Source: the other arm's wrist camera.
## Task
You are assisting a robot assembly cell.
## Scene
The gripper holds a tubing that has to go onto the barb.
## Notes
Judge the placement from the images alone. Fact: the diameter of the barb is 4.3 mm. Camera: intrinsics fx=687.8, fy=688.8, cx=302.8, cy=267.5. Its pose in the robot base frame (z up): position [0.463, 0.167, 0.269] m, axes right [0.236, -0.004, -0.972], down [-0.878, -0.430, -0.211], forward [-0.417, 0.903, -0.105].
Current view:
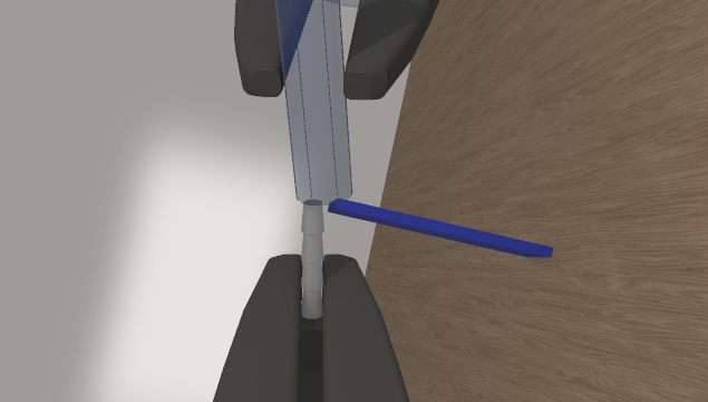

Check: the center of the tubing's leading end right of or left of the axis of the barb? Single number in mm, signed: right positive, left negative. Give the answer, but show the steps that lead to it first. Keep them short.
Leading end at [324, 195], barb at [312, 202]
Gap along the axis ≈ 1.5 mm
Pushed straight on, it lands at [324, 203]
Its miss has a component of 11.5 px right
Scale that way ≈ 5.53 px/mm
Offset = 11.5 / 5.53 = 2.1 mm
Answer: +2.1
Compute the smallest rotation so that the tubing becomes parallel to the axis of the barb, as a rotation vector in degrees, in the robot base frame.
[0, 5, 1]
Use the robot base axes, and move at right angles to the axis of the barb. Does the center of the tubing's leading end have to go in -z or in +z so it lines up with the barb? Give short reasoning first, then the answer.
Move right ≈ -2.1 mm, along [0.23, -0.03, -0.97]
Move away from the camera ≈ 0.6 mm, along [0.01, 1.00, -0.03]
z: -2.1 × -0.97 + 0.6 × -0.03 = 2.0 mm
Answer: +z
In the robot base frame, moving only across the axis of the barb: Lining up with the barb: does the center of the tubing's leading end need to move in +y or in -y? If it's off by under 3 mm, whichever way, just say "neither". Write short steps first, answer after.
Move right ≈ -2.1 mm, along [0.23, -0.03, -0.97]
Move away from the camera ≈ 0.6 mm, along [0.01, 1.00, -0.03]
y: -2.1 × -0.03 + 0.6 × 1.0 = 0.7 mm
Answer: neither
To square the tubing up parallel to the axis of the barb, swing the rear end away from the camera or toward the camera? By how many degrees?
Away, 1 degree
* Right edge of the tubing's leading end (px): [352, 193]
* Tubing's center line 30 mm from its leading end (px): [309, 20]
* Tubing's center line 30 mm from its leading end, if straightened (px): [327, 18]
